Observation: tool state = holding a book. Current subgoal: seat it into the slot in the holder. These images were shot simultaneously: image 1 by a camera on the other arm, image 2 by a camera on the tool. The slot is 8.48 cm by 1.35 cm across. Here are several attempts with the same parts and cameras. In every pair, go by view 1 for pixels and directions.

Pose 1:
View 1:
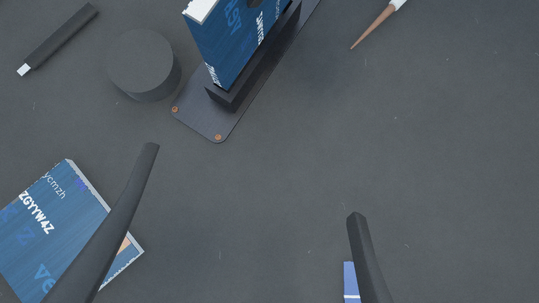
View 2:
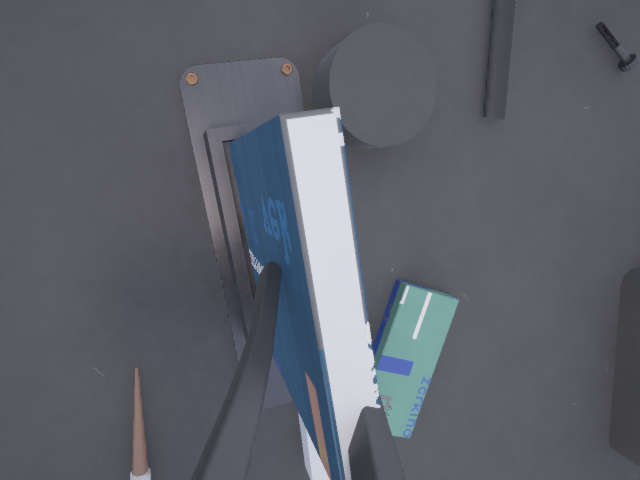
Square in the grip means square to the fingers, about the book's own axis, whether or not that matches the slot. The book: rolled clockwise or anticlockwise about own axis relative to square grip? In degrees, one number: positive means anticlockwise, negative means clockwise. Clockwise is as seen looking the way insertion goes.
31

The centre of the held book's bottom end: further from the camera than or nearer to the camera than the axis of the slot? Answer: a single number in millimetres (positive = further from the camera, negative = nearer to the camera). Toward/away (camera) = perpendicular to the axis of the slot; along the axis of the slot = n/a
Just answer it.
0.5

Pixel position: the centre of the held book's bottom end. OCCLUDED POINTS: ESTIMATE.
[253, 41]

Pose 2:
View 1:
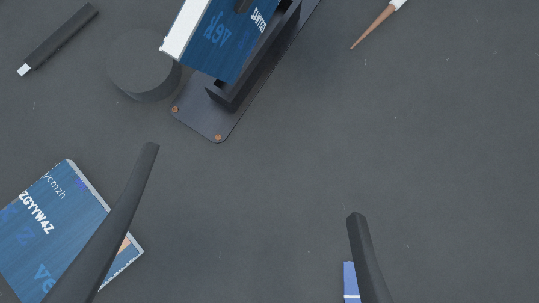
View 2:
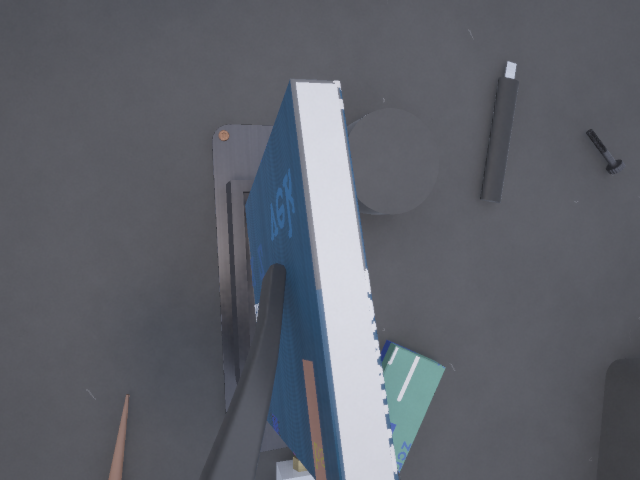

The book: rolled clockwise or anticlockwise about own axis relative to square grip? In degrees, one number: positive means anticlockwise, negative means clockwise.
22

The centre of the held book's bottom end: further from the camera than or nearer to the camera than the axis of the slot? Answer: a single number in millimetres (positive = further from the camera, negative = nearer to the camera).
2.0

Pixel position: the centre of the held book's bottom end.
[255, 28]

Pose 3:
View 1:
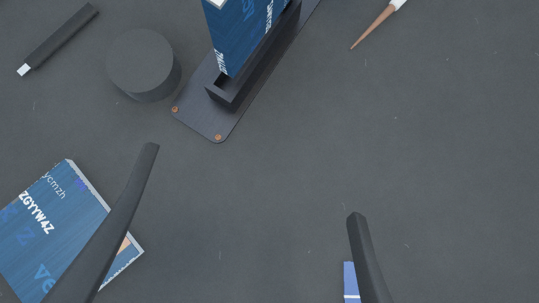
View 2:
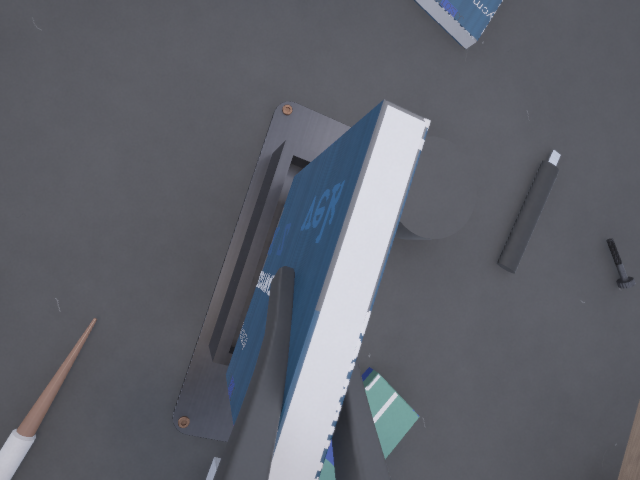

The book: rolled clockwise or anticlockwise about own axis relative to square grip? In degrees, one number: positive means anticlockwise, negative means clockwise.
0

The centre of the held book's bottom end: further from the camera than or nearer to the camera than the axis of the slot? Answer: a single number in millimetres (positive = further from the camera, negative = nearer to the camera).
6.7

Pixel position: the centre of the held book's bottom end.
[259, 29]

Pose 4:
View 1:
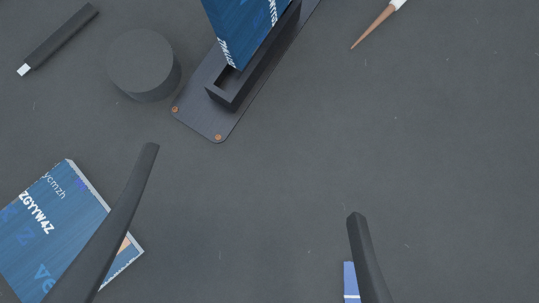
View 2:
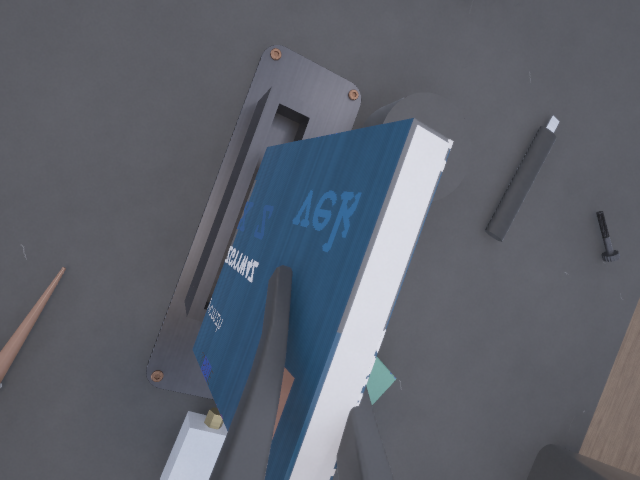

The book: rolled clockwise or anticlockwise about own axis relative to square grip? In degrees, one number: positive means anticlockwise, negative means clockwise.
0

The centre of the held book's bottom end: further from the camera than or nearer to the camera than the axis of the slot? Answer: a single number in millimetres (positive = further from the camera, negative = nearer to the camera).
13.3

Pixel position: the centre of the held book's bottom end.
[267, 23]

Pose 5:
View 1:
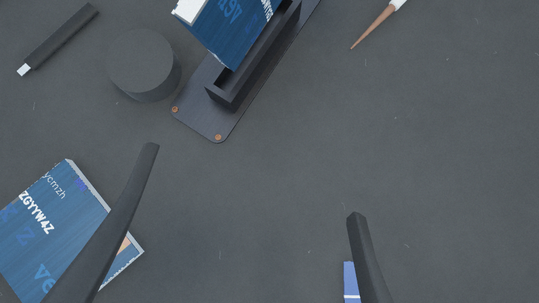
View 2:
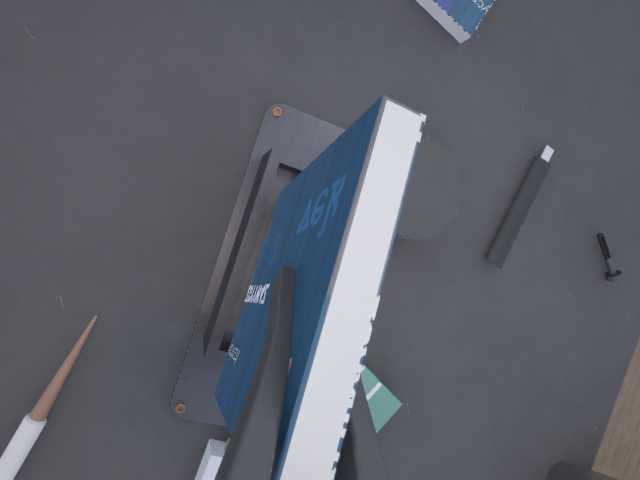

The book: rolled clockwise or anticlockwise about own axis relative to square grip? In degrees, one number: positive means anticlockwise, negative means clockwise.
0

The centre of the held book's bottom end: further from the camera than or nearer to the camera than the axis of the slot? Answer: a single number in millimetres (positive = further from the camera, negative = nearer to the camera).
8.6

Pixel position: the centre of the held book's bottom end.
[261, 17]

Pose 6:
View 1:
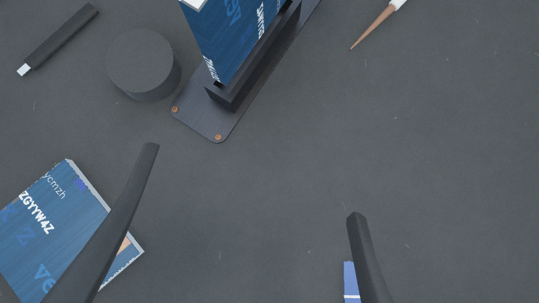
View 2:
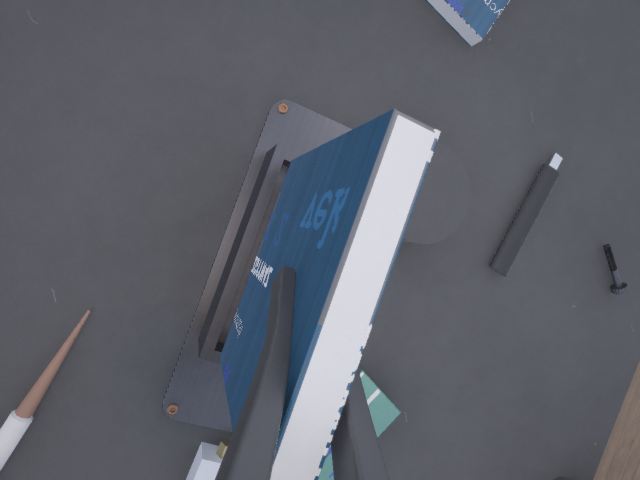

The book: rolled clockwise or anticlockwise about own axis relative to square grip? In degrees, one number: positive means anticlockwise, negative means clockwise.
0

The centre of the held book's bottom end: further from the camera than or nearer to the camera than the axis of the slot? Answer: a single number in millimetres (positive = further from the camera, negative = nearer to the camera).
0.0

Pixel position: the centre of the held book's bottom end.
[253, 34]
